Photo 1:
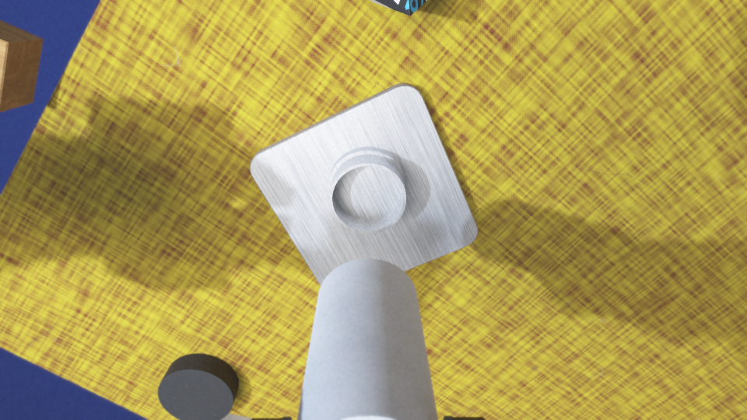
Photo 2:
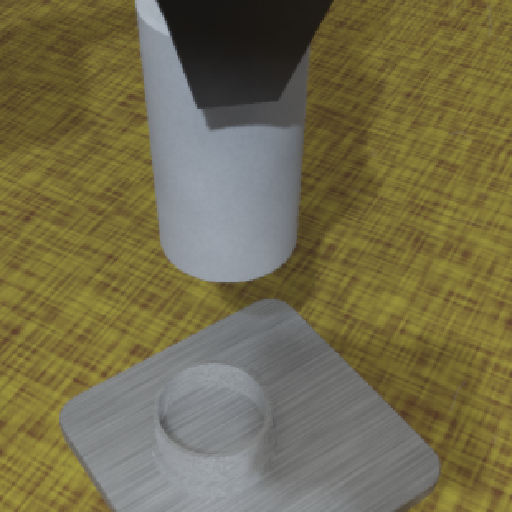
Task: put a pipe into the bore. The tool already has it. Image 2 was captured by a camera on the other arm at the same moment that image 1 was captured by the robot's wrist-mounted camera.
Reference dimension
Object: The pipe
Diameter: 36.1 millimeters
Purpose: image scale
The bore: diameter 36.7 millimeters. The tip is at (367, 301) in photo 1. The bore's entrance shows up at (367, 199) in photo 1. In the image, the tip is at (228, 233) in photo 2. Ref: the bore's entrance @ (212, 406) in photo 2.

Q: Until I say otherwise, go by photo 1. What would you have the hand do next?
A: Shift the pipe 6.5 mm closer to the camera. Then push it straight in.
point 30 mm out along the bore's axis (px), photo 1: (367, 225)
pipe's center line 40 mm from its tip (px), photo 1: (367, 386)
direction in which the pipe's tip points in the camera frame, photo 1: [-0.01, -0.42, 0.91]
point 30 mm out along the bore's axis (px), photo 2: (209, 350)
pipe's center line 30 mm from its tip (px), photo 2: (226, 139)
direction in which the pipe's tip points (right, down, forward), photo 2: [0.02, 0.65, 0.76]
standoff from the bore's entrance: 78.1 mm
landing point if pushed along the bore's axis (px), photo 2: (231, 404)
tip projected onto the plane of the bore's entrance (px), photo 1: (367, 211)
